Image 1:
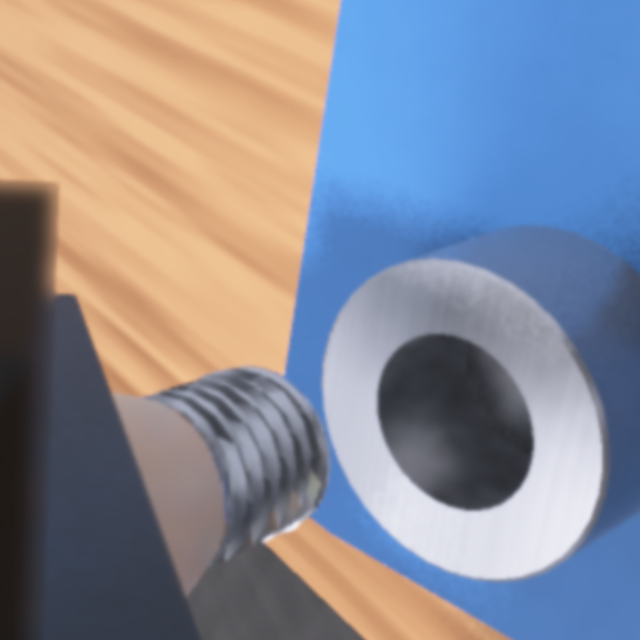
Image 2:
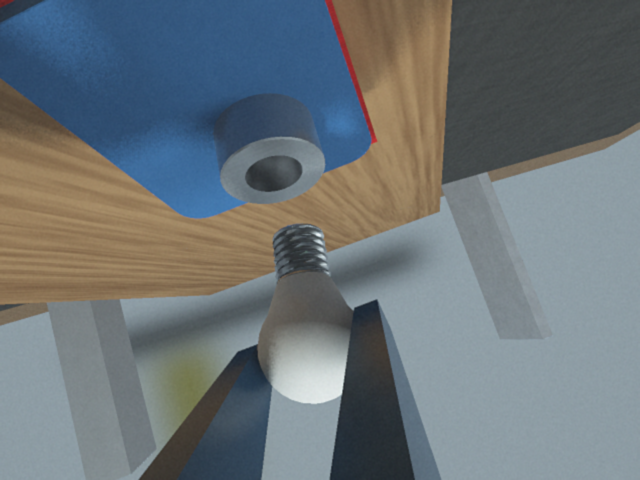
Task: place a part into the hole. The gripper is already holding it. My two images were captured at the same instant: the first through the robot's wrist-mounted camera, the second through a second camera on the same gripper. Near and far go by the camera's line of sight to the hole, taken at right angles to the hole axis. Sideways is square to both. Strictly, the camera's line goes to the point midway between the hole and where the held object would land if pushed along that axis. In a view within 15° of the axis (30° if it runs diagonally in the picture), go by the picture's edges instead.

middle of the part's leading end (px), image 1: [263, 446]
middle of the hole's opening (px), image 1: [452, 422]
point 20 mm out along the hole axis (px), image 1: [302, 495]
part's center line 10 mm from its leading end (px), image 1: [185, 476]
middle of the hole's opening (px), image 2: [274, 174]
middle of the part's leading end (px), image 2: [297, 236]
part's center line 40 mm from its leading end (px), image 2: [318, 391]
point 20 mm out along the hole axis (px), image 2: [289, 239]
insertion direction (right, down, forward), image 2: [-0.24, -0.86, 0.45]
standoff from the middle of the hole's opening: 16.0 mm
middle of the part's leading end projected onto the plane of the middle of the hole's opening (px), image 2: [285, 187]
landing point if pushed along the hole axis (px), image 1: [381, 393]

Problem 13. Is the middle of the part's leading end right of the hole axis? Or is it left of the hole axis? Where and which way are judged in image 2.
right

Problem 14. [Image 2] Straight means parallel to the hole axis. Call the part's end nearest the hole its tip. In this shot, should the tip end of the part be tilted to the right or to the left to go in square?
It should be tilted to the left.

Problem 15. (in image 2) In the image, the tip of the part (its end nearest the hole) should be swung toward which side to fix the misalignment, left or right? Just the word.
left

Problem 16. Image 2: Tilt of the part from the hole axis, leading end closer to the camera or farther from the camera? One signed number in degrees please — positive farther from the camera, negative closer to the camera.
1

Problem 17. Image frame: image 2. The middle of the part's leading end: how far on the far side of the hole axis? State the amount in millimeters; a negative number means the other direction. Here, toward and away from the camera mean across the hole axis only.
6.9
